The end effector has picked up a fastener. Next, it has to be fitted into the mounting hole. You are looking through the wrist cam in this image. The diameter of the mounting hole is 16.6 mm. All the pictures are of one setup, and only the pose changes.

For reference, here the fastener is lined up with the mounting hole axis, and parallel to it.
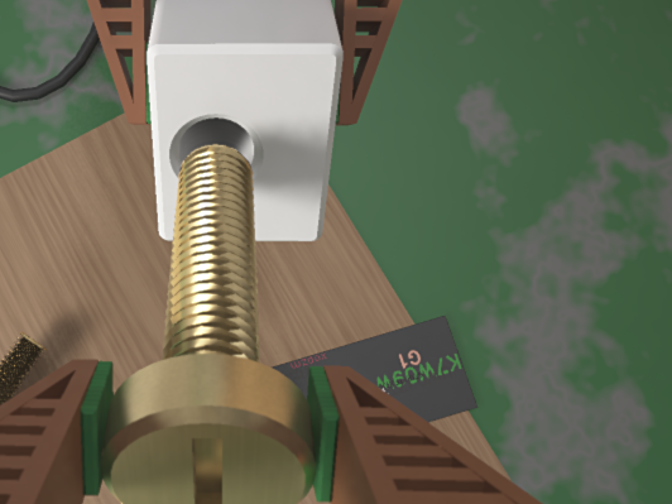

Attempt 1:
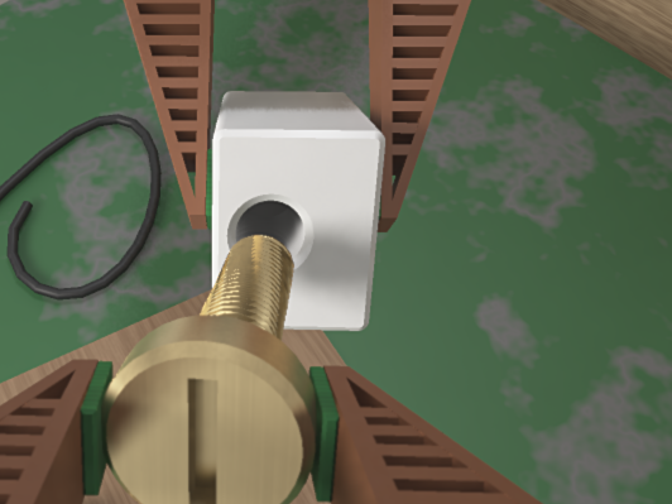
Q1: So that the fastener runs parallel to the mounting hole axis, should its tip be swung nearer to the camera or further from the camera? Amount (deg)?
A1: Nearer, 1 degree
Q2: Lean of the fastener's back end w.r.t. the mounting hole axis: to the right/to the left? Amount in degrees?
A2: Left, 6 degrees
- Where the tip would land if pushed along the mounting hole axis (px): (259, 252)
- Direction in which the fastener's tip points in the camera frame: [0.16, -0.38, 0.91]
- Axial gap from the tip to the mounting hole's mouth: 11 mm

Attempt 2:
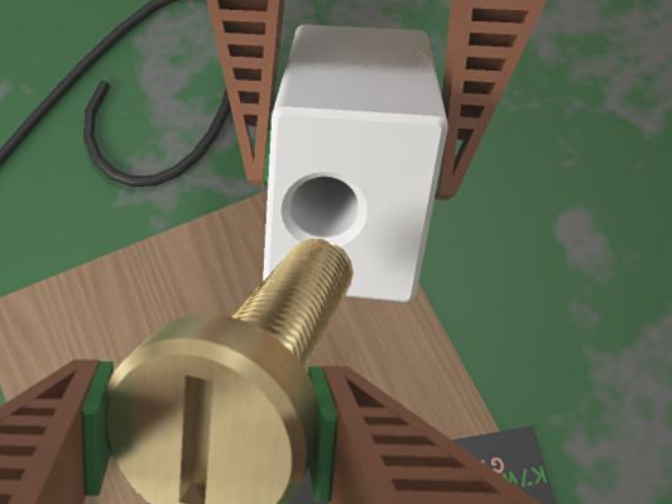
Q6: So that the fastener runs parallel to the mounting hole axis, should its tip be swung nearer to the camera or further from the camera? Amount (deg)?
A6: Nearer, 12 degrees
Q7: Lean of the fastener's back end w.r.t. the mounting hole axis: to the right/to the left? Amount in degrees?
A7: Left, 11 degrees
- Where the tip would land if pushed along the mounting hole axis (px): (322, 228)
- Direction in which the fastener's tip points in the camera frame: [0.35, -0.36, 0.87]
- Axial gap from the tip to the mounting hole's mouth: 20 mm
